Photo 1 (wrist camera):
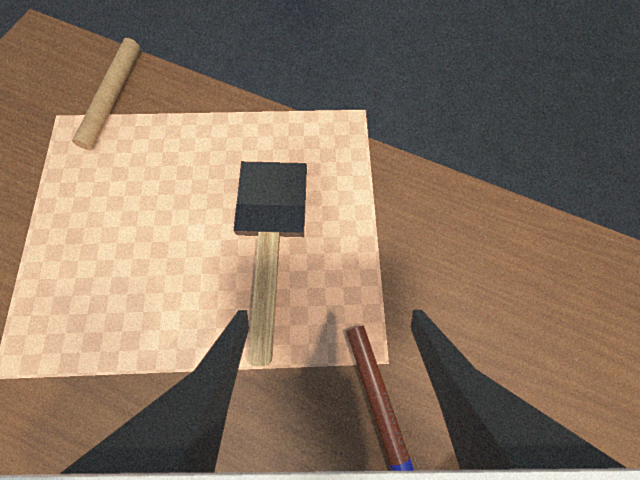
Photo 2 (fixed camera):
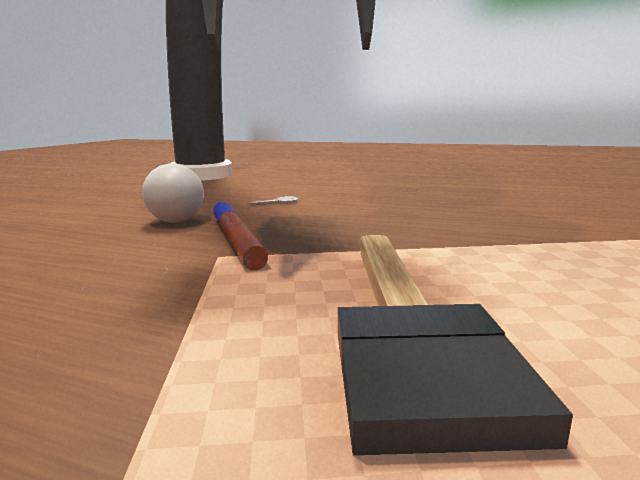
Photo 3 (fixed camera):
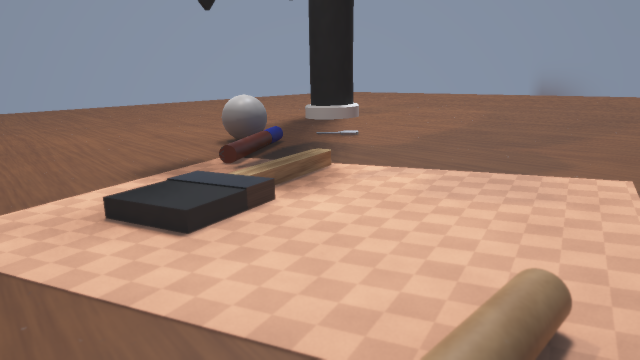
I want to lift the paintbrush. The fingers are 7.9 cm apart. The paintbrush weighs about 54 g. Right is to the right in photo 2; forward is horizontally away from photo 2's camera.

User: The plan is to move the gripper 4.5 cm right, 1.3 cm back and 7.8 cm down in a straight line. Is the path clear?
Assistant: Yes.
